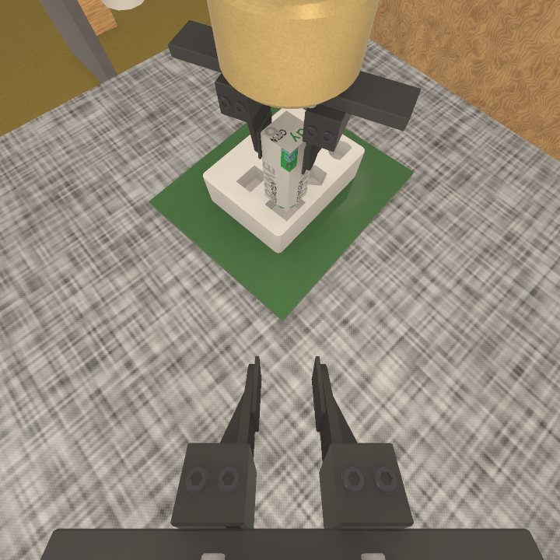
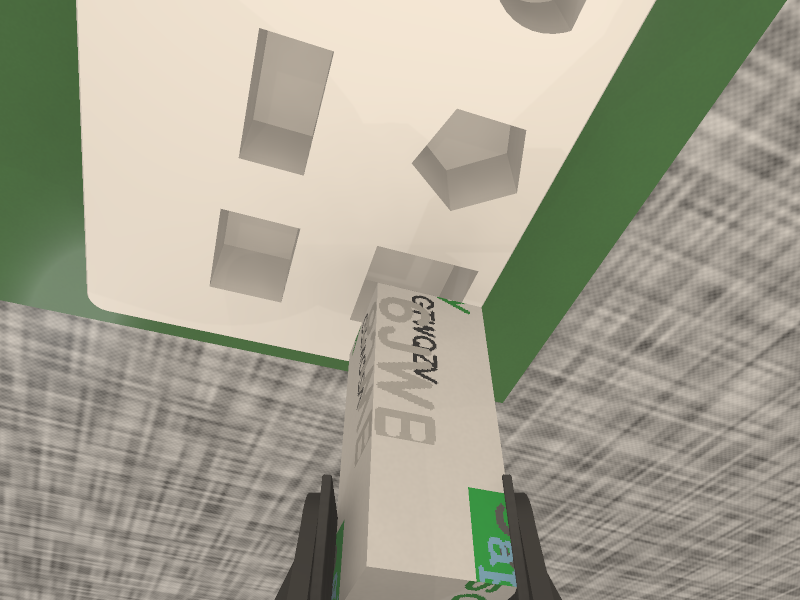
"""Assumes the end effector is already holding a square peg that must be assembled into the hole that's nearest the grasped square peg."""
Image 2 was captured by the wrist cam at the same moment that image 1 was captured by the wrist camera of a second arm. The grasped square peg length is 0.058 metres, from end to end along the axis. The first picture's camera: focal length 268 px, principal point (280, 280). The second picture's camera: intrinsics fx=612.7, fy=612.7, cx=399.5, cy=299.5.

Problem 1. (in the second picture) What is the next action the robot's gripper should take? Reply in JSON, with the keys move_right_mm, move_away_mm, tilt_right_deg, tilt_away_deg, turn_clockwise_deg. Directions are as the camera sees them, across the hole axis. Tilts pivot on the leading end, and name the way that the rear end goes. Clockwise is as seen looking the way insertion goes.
{"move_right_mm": -0.1, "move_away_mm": -0.1, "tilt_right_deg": 0, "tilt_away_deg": 0, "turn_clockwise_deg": 0}

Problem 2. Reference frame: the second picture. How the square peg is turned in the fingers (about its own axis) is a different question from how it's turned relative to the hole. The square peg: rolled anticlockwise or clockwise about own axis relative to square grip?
clockwise

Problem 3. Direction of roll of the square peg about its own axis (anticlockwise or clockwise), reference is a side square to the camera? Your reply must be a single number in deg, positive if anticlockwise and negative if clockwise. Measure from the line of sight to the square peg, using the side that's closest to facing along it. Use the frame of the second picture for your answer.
-19
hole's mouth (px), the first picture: (285, 203)
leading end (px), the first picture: (285, 194)
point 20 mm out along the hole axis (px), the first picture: (285, 187)
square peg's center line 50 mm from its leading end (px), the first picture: (287, 143)
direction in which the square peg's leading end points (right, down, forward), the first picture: [0.00, 0.33, 0.95]
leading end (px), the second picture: (413, 331)
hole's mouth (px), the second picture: (411, 296)
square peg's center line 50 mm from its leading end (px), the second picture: (417, 553)
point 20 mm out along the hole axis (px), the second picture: (413, 360)
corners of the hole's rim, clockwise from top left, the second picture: (377, 245), (478, 271), (441, 340), (349, 319)
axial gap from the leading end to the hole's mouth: 11.5 mm
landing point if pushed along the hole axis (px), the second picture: (412, 296)
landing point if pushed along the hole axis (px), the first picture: (285, 203)

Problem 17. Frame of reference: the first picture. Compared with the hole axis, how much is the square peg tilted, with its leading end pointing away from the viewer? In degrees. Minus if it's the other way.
0

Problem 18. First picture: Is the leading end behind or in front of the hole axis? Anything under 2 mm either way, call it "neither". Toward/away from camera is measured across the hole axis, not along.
neither

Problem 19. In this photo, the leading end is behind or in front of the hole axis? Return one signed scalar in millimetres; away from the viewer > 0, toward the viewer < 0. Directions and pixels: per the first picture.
-0.1
